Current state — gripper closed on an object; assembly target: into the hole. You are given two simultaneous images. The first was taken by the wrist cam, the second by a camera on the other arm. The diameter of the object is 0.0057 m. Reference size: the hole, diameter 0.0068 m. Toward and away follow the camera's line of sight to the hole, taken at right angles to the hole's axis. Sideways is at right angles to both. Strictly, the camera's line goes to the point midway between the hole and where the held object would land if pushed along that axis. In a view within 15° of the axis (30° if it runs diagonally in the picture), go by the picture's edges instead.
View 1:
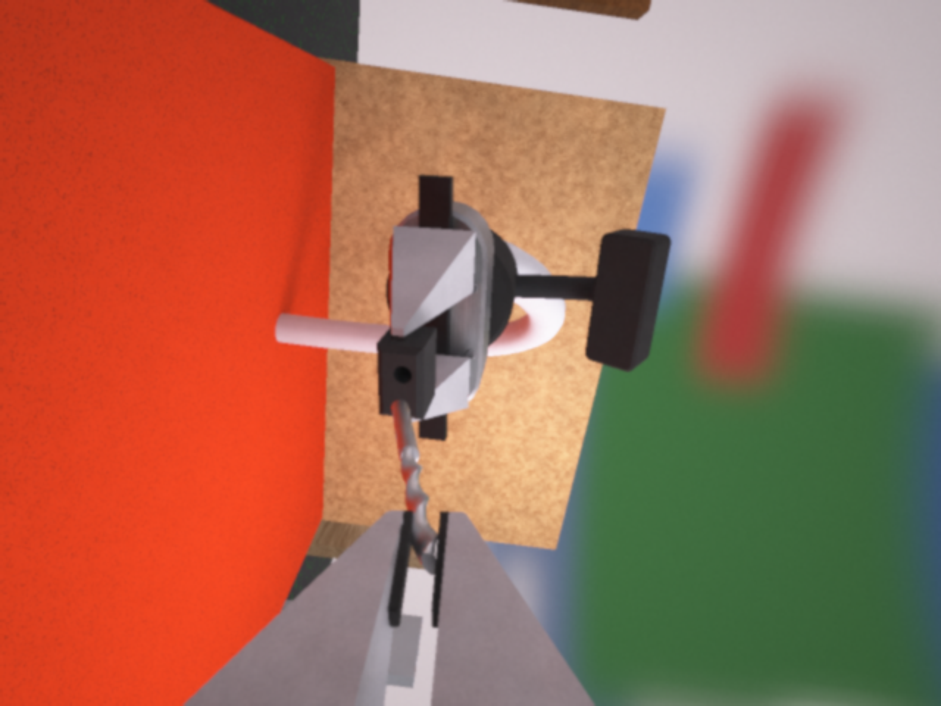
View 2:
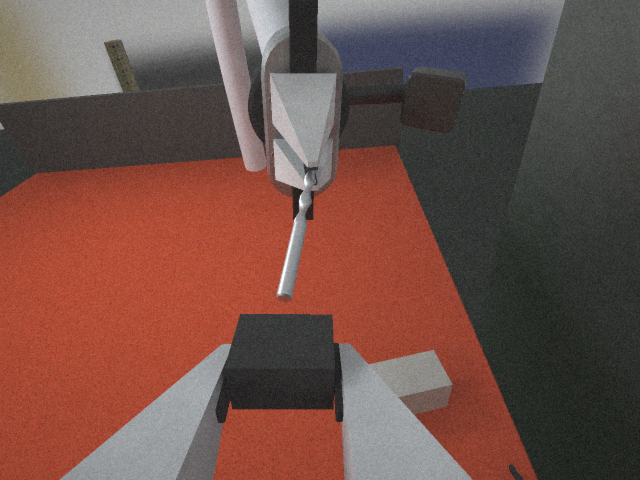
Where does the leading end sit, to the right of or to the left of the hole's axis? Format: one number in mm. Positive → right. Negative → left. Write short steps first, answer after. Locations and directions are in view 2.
Leading end at [283, 299], hole at [300, 325]
Gap along the axis ≈ 11.2 mm
Pushed straight in, it lands at [280, 321]
Its miss has a component of 20.7 px left
Scale that way ≈ 3.06 px/mm
Offset = 20.7 / 3.06 = 6.8 mm
Answer: -6.8
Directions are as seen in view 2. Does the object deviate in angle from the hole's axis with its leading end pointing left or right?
left
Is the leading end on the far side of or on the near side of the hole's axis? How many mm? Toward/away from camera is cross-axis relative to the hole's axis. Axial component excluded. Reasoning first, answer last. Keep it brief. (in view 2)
View 2: leading end at [283, 299], hole at [300, 325]
View 1: leading end at [399, 406], hole at [402, 374]
Let g be the gap along the axis, d the offset away from view 2's camera, and s the offset to the right in view 2
s ≈ -6.8 mm
In view 2 it looks 8.8 mm out along the axis: 0.69 g - 0.72 d - 0.03 s = 8.8
In view 1 it looks 9.6 mm out along the axis: 0.49 g + 0.51 d - 0.7 s = 9.6
Solving: g = 11.2 mm, d = -1.2 mm
Answer: near side, 1.2 mm
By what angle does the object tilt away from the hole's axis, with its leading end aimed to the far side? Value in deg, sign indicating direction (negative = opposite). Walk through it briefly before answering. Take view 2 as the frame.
Leading end at [283, 299]
50 mm back along its center line: [305, 202]
If it were straight, that would be at [293, 231]
The difference has a component of 33.7 px to the near side
At about 1.94 px/mm, that's 33.7 / 1.94 = 17.4 mm
Its back end leans asin(17.4 / 50) = 20° that way, so its leading end points to the far side
Answer: +20
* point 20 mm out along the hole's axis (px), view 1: [385, 401]
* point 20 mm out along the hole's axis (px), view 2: [303, 288]
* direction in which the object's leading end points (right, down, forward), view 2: [-0.13, 0.76, -0.64]
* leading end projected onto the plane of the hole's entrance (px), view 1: [408, 392]
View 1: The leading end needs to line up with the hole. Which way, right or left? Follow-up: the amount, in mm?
left, 4.8 mm
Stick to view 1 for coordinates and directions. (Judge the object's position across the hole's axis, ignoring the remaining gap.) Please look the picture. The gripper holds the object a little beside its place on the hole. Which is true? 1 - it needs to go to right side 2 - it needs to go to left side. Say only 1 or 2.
2
